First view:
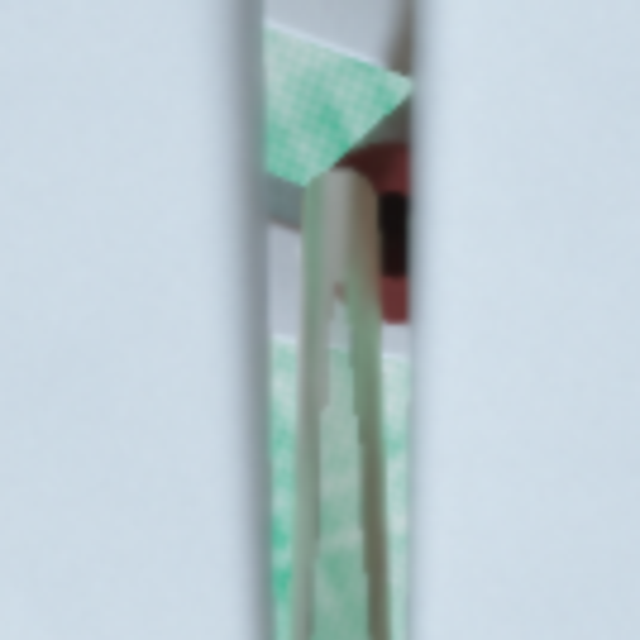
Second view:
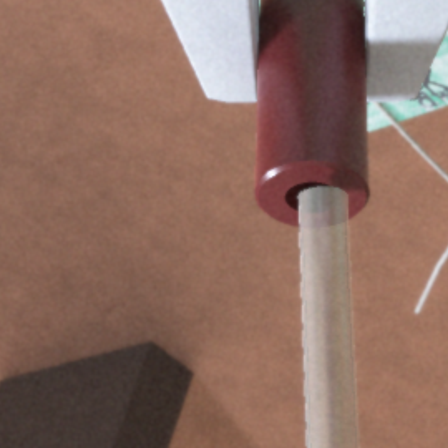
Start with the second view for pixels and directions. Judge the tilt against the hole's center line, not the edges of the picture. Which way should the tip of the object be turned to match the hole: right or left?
Right

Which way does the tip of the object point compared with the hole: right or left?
Left

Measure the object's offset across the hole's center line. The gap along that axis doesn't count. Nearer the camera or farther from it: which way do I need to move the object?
Farther from it.

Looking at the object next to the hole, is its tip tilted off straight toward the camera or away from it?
Its tip is tilted off toward the camera.

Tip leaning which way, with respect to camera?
Toward the camera.

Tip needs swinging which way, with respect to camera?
Away from the camera.

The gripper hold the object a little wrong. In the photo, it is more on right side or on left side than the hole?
Right side

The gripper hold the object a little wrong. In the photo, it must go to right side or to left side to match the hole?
Left side
